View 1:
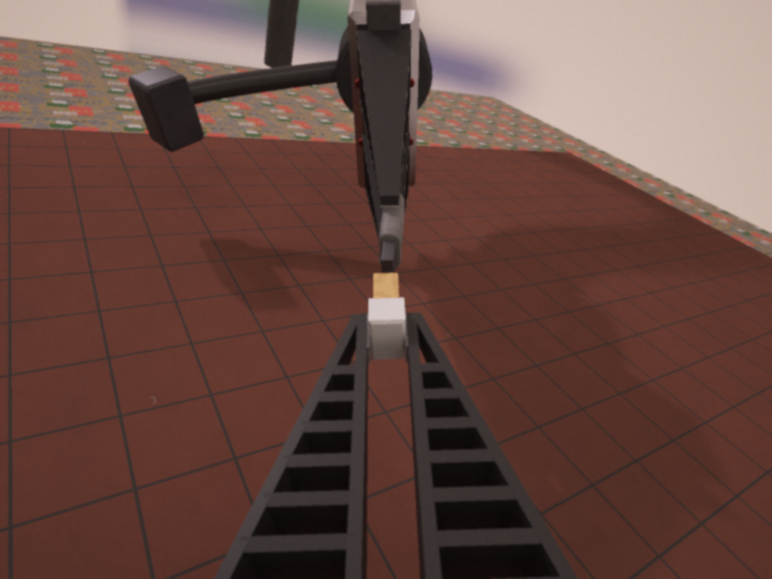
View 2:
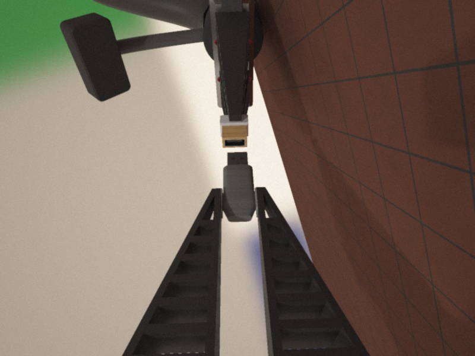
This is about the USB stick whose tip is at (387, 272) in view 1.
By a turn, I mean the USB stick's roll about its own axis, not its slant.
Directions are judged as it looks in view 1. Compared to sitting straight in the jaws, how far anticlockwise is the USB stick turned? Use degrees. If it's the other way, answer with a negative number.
0
